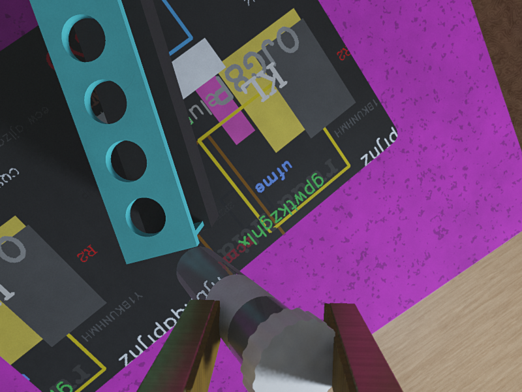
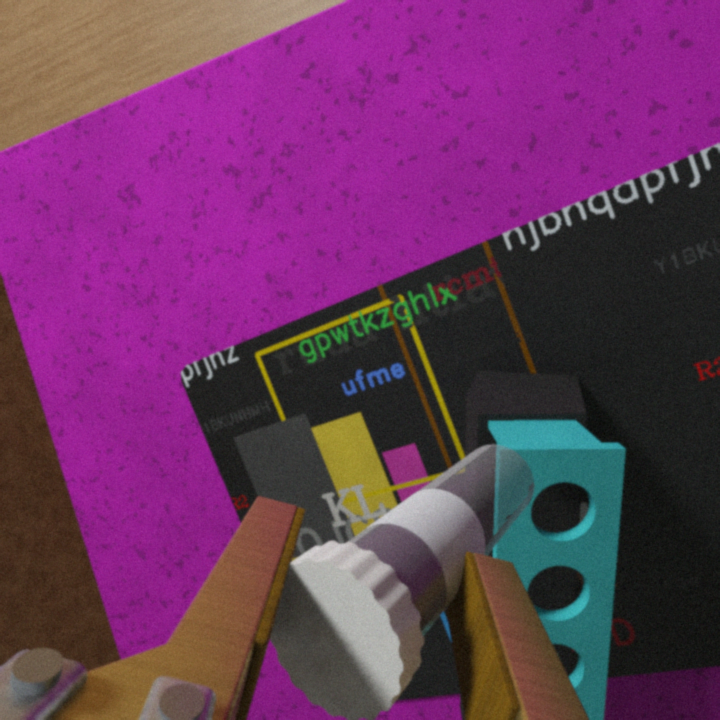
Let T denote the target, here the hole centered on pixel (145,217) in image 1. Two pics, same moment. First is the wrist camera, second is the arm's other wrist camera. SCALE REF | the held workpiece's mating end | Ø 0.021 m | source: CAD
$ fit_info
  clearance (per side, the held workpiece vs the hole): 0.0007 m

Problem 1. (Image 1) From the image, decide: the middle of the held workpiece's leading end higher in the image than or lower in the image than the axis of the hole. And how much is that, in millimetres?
lower, 16.6 mm
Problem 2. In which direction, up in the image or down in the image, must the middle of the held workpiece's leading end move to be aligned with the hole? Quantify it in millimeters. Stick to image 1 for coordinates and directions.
up, 16.6 mm
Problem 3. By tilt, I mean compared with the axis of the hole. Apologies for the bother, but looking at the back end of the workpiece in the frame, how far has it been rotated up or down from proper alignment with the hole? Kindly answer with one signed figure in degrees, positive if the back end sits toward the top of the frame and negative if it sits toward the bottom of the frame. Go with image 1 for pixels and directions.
+3.8°
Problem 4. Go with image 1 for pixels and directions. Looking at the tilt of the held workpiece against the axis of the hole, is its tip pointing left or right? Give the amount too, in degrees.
left, 29.4°
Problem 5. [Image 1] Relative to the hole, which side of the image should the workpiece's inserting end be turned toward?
Right
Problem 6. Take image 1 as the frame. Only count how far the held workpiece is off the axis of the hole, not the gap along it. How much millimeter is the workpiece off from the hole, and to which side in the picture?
35.1 mm to the right
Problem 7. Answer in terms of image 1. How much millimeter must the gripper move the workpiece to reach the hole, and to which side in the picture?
35.1 mm to the left
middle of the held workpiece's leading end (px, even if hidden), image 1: x=197, y=267
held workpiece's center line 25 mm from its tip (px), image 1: x=215, y=285
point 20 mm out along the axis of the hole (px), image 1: x=130, y=227
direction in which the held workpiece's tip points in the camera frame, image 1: [-0.46, -0.11, 0.88]
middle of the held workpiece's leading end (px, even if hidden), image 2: x=498, y=479
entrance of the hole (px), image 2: x=563, y=511
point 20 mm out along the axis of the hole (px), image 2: x=583, y=541
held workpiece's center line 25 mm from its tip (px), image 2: x=468, y=508
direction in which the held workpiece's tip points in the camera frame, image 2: [0.52, -0.11, 0.84]
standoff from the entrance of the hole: 29.5 mm
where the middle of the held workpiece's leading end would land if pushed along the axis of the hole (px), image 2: x=480, y=444
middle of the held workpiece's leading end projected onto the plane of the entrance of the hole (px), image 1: x=209, y=246
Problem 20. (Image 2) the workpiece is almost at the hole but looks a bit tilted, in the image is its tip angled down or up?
its tip is angled down.
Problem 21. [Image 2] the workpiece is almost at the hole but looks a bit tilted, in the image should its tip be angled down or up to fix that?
its tip should be angled up.
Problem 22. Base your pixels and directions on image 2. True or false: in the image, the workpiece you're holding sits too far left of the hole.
True
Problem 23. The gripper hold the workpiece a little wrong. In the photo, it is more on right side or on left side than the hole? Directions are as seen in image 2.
Left side
